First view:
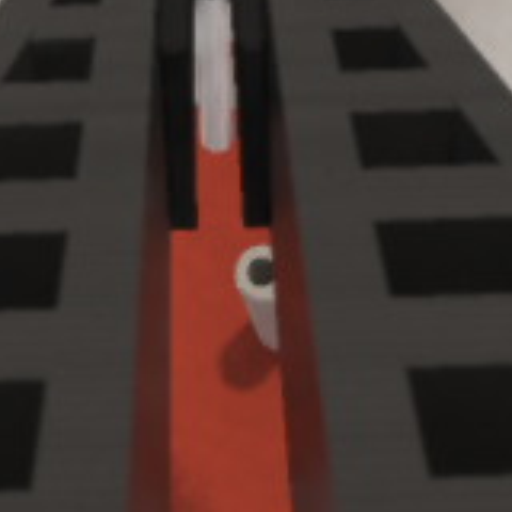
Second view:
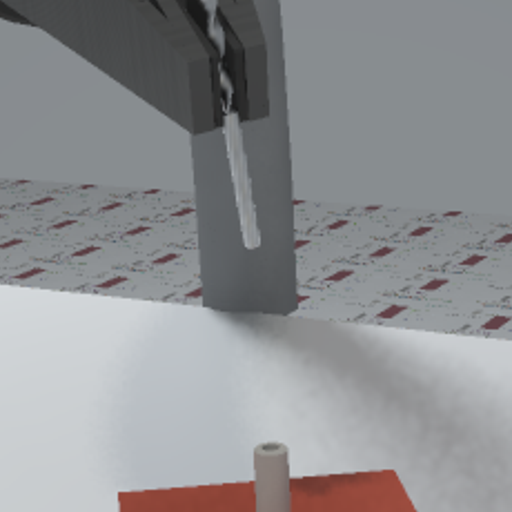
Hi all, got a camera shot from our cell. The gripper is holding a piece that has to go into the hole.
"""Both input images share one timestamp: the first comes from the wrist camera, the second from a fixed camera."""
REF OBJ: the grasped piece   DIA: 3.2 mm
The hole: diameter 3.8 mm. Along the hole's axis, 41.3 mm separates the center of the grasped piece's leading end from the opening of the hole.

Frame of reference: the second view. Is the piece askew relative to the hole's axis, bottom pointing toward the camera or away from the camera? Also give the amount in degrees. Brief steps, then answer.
If it were straight, the piece would be seen about 77° from end-on
It's seen about 71° from end-on
Its top leans 77 - 71 = 6° toward the camera, so its bottom points away from the camera
=> away, 6 deg

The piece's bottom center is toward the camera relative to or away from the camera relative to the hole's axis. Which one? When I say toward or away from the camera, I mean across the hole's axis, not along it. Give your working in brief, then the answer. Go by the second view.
The second view: bottom at (253, 245), hole at (270, 447)
The first view: bottom at (216, 139), hole at (261, 272)
Let g be the gap along the axis, d the offset away from the second view's camera, and s the offset to the right in the second view
s ≈ -1.7 mm
In the second view it looks 39.2 mm out along the axis: 0.94 g + 0.35 d = 39.2
In the first view it looks 13.1 mm out along the axis: 0.37 g - 0.76 d + 0.54 s = 13.1
Solving: g = 41.1 mm, d = 1.6 mm
=> away

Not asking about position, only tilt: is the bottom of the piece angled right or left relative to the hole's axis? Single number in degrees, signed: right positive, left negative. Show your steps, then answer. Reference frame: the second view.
Bottom at (253, 245)
30 mm back along its center line: (225, 93)
If it were straight, that would be at (245, 88)
The difference has a component of 19.9 px left
At about 5.38 px/mm, that's 19.9 / 5.38 = 3.7 mm
Its top leans asin(3.7 / 30) = 7° that way, so its bottom points right
=> +7
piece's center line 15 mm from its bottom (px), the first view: (213, 56)
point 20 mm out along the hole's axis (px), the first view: (237, 207)
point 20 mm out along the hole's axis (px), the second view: (266, 352)
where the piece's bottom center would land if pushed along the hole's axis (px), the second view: (262, 445)
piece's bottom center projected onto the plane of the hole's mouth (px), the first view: (271, 287)

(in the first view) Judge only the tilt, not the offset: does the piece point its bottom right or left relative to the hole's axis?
left

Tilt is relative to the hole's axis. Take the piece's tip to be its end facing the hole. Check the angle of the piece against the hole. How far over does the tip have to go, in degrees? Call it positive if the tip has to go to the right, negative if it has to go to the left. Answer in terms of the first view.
+9°
